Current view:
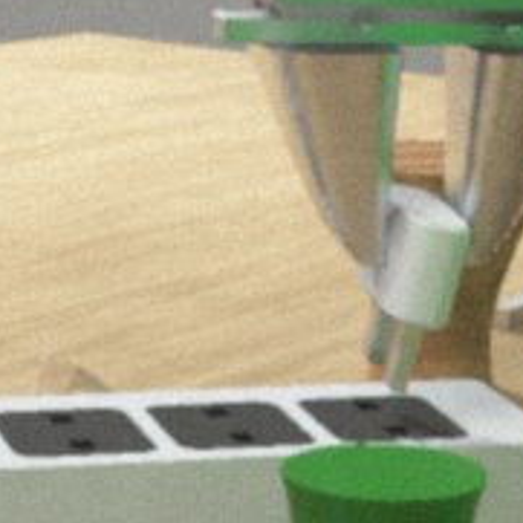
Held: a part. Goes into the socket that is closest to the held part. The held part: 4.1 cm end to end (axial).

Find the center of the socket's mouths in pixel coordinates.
(381, 417)

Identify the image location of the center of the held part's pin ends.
(383, 373)

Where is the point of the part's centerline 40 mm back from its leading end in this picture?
(424, 210)

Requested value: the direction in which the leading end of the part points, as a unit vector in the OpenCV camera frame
[-0.24, 0.96, 0.17]

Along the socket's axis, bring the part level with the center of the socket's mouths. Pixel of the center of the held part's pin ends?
(381, 415)

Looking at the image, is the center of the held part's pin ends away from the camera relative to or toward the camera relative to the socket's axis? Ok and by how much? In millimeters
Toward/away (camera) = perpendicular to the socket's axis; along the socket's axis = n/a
Can't tell exactly from this view: somewhere between 6.0 mm toward and 5.0 mm away. A closer look or another angle would help.

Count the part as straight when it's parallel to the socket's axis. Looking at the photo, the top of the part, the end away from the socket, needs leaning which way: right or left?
left

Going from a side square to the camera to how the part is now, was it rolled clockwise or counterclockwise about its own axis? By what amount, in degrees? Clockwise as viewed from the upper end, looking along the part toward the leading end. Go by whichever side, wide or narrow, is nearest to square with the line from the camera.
Counterclockwise, 17.7°

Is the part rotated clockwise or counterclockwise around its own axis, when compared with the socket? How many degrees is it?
Clockwise, 4.1°

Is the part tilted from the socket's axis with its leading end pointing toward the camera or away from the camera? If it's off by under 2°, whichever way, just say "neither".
neither
